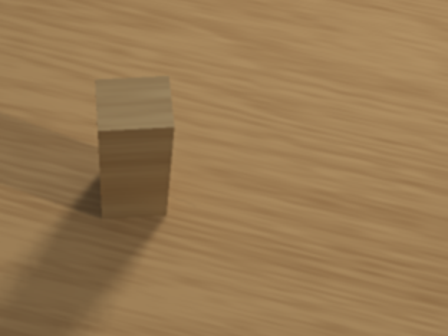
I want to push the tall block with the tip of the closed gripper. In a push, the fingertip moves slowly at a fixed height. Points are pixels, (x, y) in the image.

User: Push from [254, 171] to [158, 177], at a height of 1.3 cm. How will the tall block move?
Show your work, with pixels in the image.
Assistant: In the image, it goes mostly left.
The center of mass is at [133, 152]. Projected to the push's height, it's at [132, 178].
The push's line passes through the center of mass.
Pushing left, through the center of mass, slides it with almost no turn.
Answer: It slides along with almost no turn.
